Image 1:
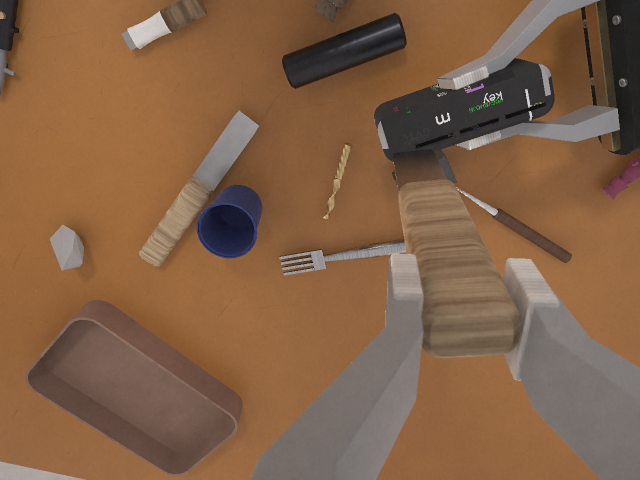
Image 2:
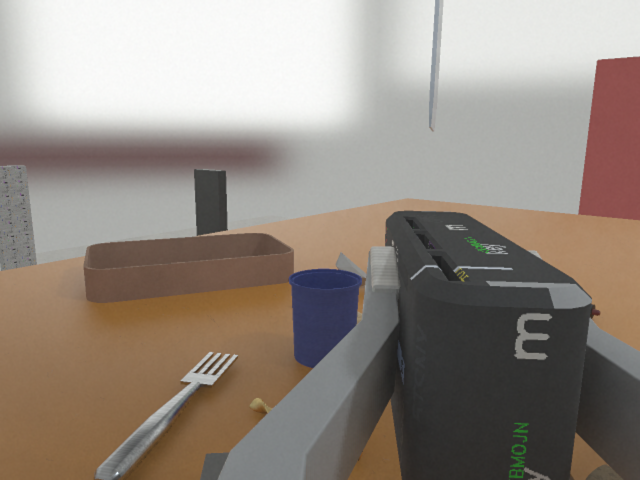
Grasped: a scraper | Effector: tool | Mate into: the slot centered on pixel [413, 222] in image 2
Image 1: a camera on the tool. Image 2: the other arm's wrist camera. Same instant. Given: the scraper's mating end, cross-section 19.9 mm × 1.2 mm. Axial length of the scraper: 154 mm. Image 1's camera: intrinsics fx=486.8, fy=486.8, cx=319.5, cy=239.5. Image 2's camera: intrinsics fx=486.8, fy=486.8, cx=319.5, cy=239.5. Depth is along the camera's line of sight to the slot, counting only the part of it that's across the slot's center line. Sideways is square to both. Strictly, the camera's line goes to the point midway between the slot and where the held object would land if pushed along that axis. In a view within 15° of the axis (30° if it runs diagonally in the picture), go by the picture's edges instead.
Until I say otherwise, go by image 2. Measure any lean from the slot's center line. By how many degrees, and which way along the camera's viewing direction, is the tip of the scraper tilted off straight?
2° toward the camera

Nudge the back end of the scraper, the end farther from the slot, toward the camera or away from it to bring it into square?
Toward the camera

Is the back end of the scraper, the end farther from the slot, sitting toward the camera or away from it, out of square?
Away from it

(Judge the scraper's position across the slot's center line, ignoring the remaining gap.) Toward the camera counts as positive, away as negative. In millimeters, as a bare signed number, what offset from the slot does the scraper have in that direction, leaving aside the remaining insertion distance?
-15.1

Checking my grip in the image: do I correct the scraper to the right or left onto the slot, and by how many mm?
Left, 3.7 mm

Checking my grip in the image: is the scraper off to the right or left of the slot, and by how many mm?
Right, 3.7 mm

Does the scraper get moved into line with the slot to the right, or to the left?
left
